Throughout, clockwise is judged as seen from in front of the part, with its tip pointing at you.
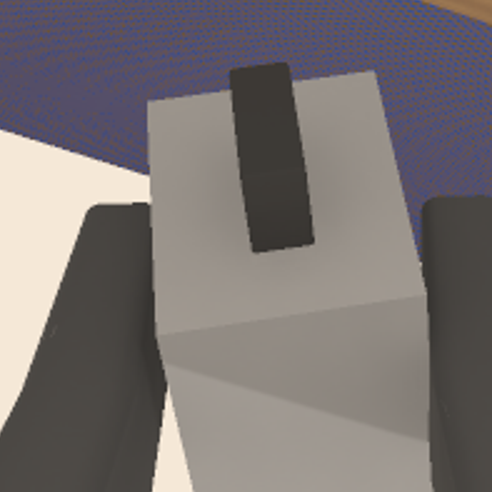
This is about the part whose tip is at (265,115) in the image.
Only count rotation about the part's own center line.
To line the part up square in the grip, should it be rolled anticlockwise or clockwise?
clockwise

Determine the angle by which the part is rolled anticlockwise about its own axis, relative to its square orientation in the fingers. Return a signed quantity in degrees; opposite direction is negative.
8
